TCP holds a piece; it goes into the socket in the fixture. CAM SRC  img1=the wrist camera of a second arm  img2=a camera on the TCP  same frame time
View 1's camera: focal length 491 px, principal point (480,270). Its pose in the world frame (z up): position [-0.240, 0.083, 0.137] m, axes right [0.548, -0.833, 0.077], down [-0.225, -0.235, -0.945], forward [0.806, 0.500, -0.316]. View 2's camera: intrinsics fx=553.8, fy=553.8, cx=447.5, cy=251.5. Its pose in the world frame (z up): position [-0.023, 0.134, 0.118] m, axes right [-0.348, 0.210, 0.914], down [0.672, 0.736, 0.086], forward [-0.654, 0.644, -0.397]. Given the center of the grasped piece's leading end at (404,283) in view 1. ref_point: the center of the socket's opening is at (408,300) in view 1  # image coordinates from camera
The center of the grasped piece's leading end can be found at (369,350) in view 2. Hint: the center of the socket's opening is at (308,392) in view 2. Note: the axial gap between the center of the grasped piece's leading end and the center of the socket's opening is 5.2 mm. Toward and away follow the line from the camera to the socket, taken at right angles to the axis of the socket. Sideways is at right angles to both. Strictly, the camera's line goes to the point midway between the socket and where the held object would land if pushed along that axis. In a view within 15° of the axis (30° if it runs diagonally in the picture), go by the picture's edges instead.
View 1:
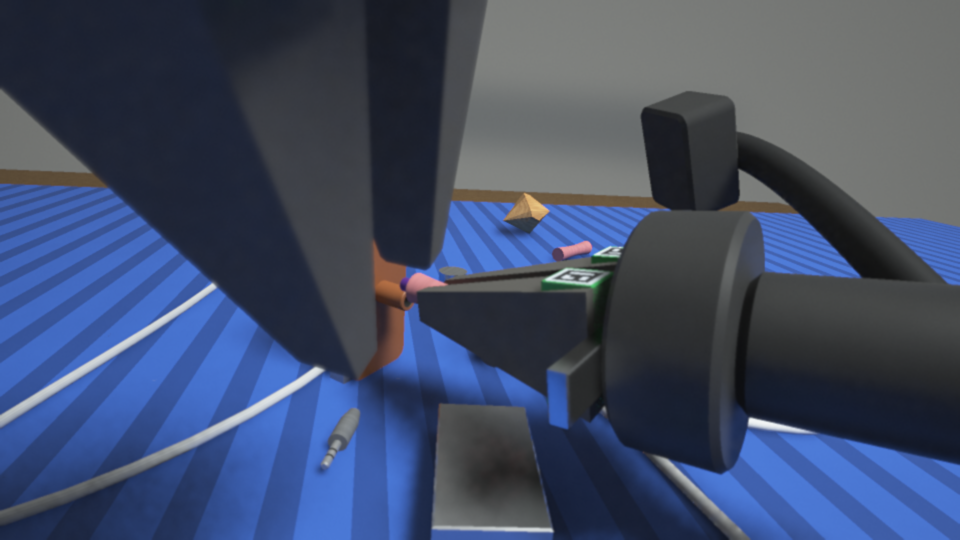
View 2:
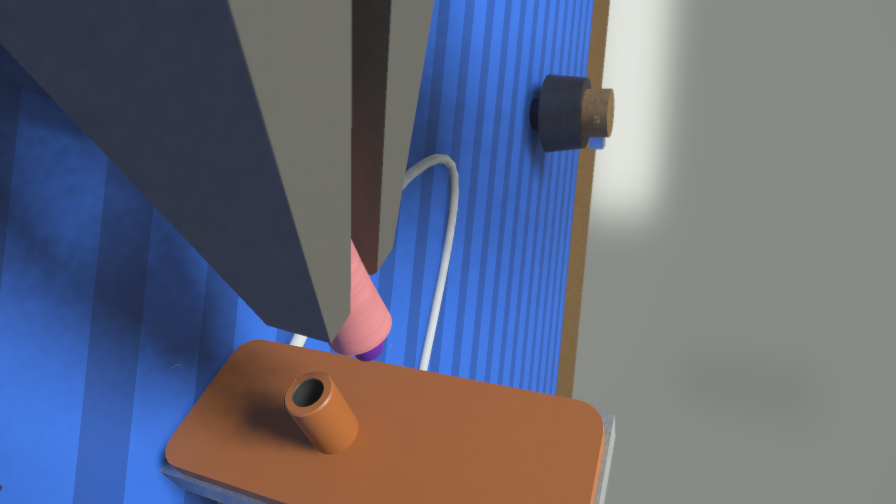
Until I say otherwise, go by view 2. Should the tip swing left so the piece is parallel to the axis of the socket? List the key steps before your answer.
Tip at (369,350)
10 mm back along its center line: (355,318)
If it were straight, that would be at (353,320)
The difference has a component of 1.7 px right
At about 5.03 px/mm, that's 1.7 / 5.03 = 0.3 mm
Its rear end leans asin(0.3 / 10) = 2° that way, so its tip points left
Answer: No
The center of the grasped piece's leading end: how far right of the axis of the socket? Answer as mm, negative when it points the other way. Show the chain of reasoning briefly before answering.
Tip at (369,350), socket at (308,392)
Gap along the axis ≈ 5.2 mm
Pushed straight in, it lands at (376,364)
Its miss has a component of 73.4 px right
Scale that way ≈ 4.74 px/mm
Offset = 73.4 / 4.74 = 15.5 mm
Answer: +15.5
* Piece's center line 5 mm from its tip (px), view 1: (412,286)
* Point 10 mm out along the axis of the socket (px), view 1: (425,305)
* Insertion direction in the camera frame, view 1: [-0.85, -0.23, 0.48]
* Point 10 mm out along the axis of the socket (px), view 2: (289,365)
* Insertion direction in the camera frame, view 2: [0.22, 0.72, 0.66]
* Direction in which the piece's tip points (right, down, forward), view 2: [0.20, 0.74, 0.64]
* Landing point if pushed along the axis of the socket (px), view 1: (395,281)
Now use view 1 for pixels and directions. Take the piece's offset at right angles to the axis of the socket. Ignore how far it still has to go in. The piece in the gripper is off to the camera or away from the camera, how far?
To the camera, 14.6 mm.
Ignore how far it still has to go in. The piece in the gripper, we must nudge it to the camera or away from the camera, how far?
Away from the camera, 14.6 mm.
